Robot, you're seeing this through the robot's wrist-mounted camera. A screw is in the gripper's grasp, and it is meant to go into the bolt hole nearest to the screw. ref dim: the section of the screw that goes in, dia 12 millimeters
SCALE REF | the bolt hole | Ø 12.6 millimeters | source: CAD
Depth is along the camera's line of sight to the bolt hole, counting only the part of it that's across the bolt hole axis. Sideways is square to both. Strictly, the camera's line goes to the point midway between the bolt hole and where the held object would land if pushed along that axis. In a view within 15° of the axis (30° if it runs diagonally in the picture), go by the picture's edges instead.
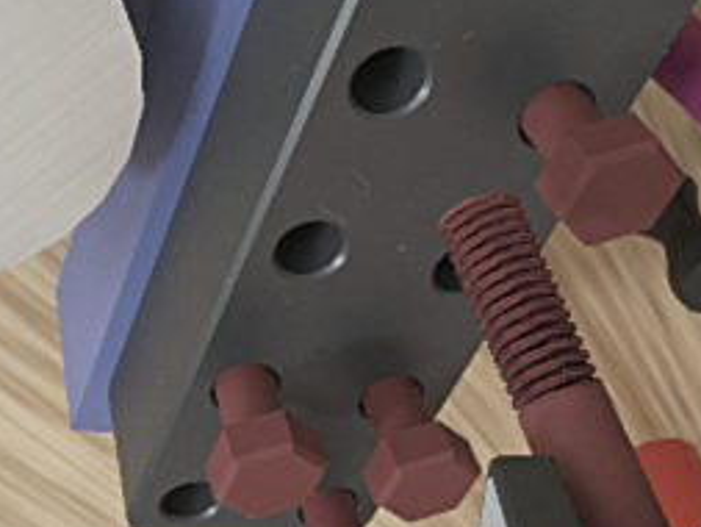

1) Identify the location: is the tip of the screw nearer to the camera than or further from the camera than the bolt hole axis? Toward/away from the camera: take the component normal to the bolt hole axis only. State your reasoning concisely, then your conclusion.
Leading end at [477, 212], bolt hole at [390, 84]
Gap along the axis ≈ 29.0 mm
Pushed straight in, it lands at [407, 99]
Its miss has a component of 22.1 px further from the camera
Scale that way ≈ 4.85 px/mm
Offset = 22.1 / 4.85 = 4.6 mm
Final answer: further
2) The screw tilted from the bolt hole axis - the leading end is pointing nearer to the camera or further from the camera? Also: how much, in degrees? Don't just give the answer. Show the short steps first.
If it were straight, the screw would be seen about 47° from end-on
It's seen about 67° from end-on
Its rear end leans 67 - 47 = 20° further from the camera, so its leading end points nearer to the camera
Final answer: nearer, 20 degrees
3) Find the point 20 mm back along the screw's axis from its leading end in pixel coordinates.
[534, 342]
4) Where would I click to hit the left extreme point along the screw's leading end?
[439, 228]
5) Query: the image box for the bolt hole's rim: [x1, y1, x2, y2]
[352, 49, 427, 116]
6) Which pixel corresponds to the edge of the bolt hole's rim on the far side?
[406, 109]
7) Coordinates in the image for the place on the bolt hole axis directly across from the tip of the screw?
[458, 196]
